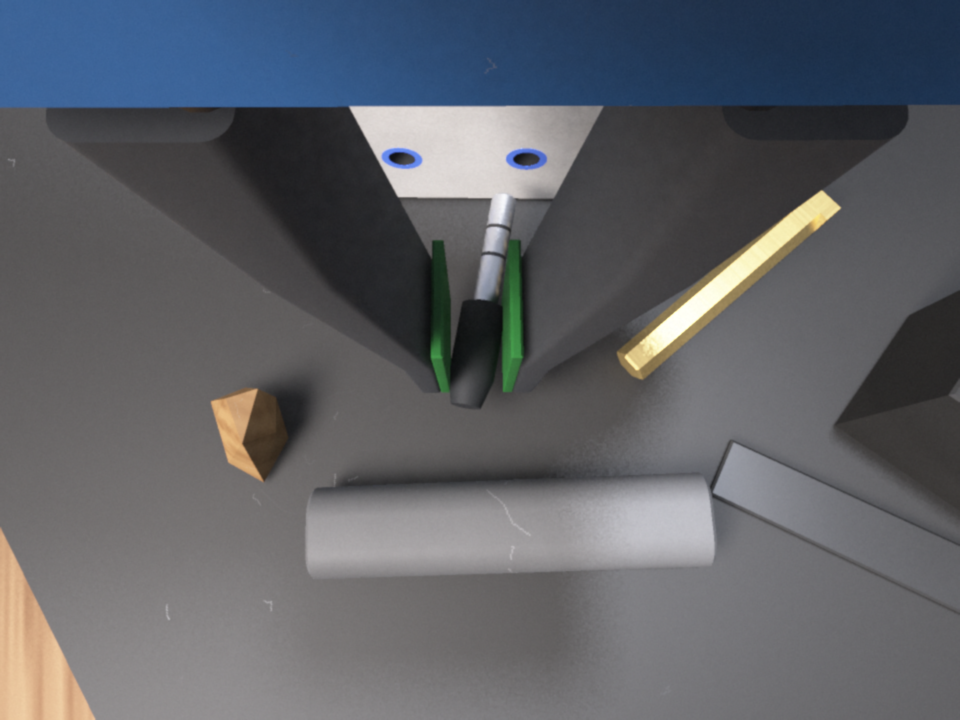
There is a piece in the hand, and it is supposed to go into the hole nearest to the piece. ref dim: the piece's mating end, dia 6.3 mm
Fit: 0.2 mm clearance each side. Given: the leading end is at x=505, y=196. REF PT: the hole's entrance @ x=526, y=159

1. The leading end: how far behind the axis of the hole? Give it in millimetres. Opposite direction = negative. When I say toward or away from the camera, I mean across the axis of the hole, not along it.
6.5

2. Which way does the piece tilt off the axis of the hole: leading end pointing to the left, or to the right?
right
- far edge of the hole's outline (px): x=526, y=166
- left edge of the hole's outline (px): x=512, y=159
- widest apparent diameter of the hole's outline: 27 px
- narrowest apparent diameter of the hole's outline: 14 px
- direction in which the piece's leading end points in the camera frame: [0.18, -0.96, 0.20]
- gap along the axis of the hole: 6.9 mm
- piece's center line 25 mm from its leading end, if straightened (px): x=501, y=289
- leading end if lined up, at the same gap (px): x=525, y=184
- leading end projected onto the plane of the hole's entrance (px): x=505, y=171
